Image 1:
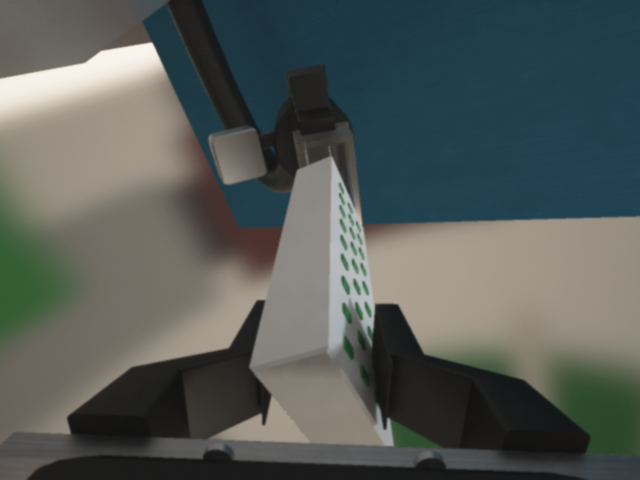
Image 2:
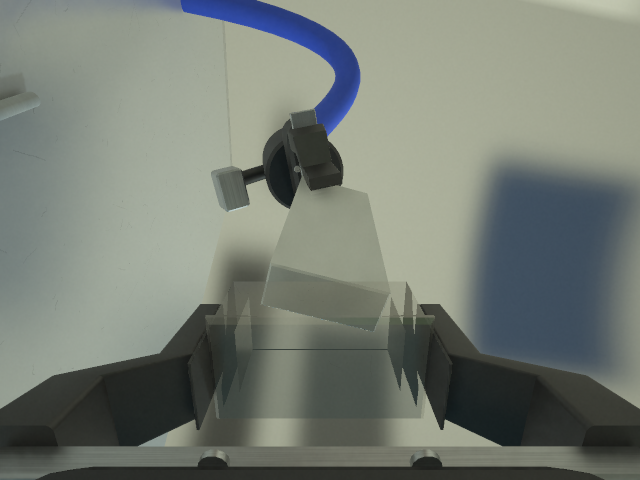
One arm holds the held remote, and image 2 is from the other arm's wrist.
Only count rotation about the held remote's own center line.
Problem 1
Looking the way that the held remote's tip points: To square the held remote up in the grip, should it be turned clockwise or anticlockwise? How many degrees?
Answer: clockwise, 24.2°
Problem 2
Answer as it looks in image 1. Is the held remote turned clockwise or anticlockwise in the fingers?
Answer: anticlockwise
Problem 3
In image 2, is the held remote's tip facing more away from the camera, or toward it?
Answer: toward
